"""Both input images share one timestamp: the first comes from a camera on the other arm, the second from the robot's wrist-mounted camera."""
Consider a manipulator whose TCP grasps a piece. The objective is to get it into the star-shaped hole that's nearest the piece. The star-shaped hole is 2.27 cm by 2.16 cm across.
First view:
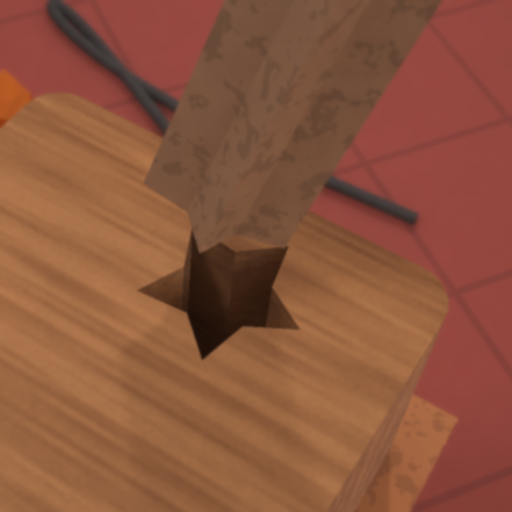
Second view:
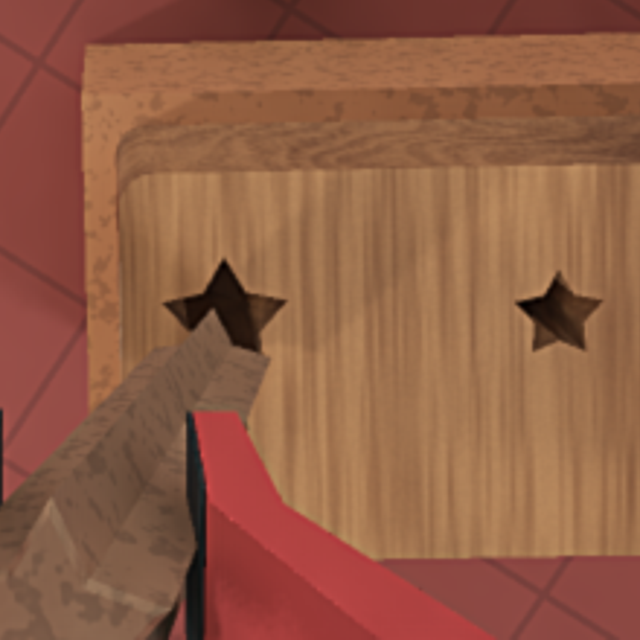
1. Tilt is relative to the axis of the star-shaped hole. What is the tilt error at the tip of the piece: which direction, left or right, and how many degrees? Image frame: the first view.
Left, 17.1°

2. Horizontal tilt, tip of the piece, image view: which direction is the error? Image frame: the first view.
Left
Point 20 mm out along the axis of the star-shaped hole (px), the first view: [233, 192]
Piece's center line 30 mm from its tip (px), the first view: [316, 20]
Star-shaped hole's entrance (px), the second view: [225, 321]
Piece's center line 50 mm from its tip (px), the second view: [162, 452]

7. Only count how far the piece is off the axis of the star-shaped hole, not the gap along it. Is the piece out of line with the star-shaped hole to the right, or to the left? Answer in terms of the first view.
left

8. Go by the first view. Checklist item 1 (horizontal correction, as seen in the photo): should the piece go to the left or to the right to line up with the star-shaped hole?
Right
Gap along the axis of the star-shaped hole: 11.9 mm

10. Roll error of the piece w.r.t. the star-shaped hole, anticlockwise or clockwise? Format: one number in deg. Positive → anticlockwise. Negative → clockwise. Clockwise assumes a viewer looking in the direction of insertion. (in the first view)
-1.8

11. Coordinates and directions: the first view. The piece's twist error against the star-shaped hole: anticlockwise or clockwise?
The twist error is clockwise.
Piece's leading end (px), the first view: [218, 203]
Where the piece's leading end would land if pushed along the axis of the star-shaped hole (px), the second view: [205, 343]
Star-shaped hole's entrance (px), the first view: [224, 288]
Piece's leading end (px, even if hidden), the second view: [212, 372]

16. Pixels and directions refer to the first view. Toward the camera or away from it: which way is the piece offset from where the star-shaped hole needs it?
Away

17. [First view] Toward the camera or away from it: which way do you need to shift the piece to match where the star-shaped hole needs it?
Toward
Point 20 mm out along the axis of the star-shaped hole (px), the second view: [239, 369]

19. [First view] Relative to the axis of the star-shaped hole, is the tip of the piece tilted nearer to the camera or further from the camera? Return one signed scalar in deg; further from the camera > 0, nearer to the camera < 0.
-5.6

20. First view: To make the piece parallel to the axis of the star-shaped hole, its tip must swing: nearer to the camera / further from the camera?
Further
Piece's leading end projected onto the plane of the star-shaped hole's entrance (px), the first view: [213, 258]

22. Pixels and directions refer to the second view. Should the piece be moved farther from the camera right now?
No

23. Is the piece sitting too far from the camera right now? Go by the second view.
Yes

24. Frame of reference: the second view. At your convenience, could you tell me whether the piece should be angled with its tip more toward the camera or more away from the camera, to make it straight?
Toward

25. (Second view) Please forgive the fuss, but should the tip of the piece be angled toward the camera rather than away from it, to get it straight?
Yes
